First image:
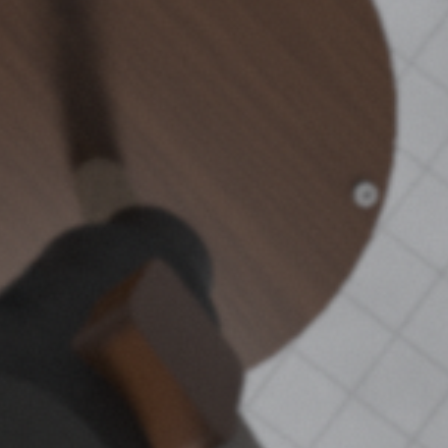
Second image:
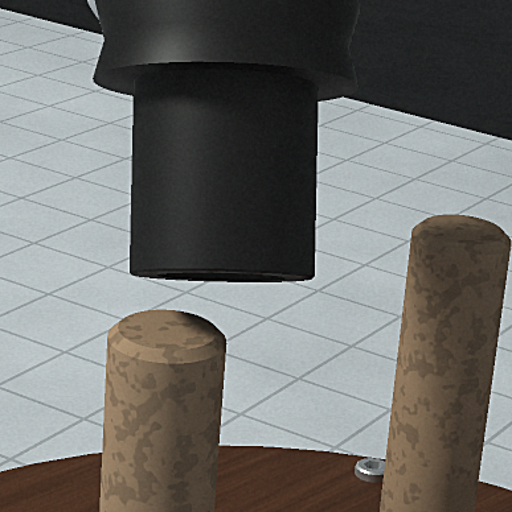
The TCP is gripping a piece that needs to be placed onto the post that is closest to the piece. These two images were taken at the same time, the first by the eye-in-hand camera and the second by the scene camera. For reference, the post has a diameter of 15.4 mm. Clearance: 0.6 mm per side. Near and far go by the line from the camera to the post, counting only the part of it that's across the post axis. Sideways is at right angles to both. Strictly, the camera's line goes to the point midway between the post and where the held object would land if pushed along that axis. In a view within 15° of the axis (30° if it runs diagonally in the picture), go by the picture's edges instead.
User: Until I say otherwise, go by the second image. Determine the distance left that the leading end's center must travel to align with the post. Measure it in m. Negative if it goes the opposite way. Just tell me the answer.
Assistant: 0.0065
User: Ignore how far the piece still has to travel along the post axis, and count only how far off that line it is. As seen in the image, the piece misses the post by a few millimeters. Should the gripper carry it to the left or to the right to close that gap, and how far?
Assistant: To the left, 6.5 mm
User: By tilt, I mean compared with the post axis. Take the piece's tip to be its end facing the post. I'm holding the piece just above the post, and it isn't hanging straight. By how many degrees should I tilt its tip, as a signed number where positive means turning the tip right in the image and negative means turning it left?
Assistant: -2°
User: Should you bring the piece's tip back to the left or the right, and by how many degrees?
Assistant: The left, 2°
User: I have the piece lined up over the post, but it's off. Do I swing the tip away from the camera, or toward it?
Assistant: Away from the camera.
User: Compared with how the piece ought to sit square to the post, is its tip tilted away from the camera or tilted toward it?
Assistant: Toward it
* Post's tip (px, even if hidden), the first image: (144, 279)
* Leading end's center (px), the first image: (152, 264)
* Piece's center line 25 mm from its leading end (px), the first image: (118, 324)
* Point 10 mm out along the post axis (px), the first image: (155, 303)
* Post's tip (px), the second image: (167, 329)
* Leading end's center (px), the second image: (222, 276)
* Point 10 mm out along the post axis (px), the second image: (172, 257)
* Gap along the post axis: 0.0076 m
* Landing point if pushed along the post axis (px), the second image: (218, 331)
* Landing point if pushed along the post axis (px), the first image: (144, 248)
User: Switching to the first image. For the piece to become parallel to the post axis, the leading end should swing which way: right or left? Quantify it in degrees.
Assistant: 23° left
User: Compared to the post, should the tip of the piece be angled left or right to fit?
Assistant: Left.
